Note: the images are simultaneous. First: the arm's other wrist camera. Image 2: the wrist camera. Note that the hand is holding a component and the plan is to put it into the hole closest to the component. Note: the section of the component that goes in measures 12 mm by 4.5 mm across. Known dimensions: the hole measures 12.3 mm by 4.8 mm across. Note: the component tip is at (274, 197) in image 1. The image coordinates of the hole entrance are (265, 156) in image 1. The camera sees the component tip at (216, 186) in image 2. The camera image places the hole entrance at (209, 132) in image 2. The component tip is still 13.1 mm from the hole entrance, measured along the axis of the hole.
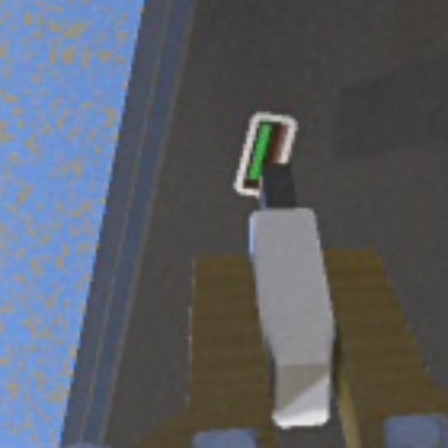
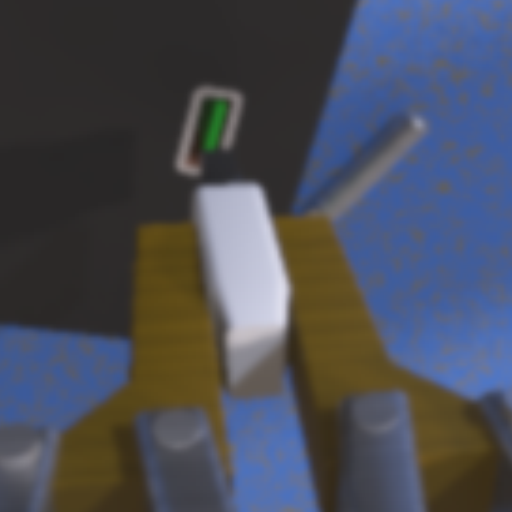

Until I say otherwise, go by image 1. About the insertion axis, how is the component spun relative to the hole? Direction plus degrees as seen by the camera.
CCW 13°
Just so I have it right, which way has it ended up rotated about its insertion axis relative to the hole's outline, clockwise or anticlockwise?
Anticlockwise
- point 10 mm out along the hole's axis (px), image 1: (271, 190)
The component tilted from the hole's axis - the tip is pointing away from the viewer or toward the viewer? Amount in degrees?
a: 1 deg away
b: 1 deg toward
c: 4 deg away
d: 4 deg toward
d
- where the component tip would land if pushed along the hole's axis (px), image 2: (208, 137)
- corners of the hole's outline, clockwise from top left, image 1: (259, 118), (289, 123), (271, 192), (241, 187)
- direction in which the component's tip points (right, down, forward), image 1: [-0.11, -0.58, 0.81]
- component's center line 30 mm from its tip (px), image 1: (294, 339)
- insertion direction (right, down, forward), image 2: [-0.13, -0.53, 0.84]
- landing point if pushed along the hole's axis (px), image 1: (266, 151)
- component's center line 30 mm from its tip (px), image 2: (245, 312)
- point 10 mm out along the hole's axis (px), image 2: (215, 169)
